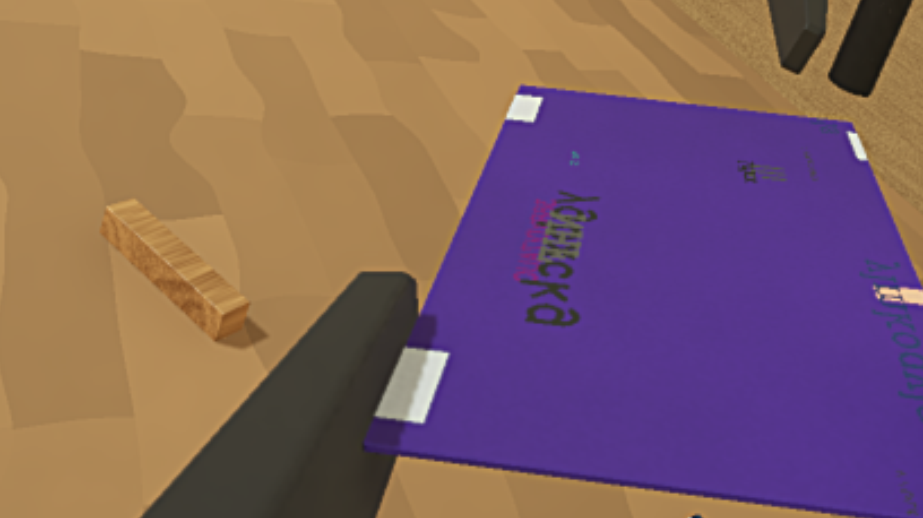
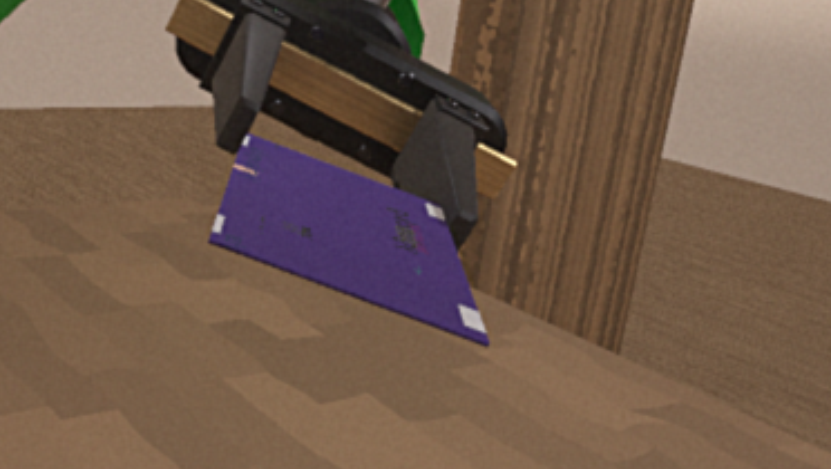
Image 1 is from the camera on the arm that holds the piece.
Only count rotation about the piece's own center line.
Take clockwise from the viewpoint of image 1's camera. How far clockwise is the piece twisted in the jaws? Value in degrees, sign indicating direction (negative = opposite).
7
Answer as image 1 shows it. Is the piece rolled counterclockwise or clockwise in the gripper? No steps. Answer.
clockwise
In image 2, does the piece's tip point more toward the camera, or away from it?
toward
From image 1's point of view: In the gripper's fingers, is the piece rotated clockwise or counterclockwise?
clockwise
